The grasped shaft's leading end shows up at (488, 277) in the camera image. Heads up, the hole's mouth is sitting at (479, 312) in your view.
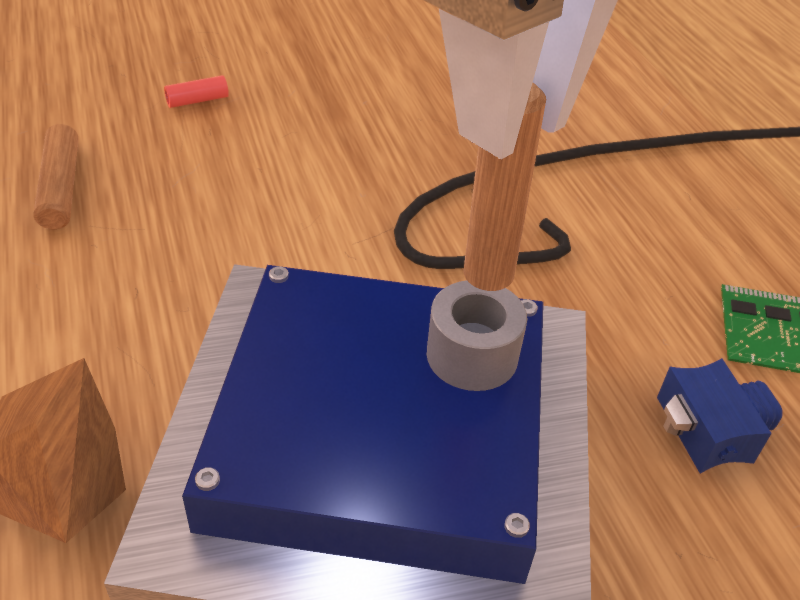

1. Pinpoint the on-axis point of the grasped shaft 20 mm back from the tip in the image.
(496, 225)

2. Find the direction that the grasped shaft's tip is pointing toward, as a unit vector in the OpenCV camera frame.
[-0.03, 0.69, 0.73]

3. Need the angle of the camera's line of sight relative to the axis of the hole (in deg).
45

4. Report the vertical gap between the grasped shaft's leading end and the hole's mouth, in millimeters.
12.1

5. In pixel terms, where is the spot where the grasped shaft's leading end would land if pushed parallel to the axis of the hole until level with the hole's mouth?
(483, 306)

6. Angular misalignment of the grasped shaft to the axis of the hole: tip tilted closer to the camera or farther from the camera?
Farther

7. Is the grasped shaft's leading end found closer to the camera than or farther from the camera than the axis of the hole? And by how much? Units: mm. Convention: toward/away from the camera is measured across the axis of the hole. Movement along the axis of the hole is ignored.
2.9 mm farther

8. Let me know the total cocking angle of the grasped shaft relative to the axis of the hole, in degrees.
2
